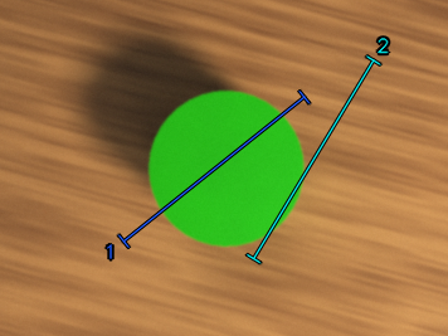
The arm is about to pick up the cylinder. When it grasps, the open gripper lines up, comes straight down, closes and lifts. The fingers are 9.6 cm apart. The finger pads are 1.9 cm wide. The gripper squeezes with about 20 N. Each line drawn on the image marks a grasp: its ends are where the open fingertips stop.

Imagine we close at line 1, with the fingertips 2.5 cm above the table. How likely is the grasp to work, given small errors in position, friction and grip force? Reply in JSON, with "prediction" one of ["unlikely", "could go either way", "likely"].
{"prediction": "likely"}
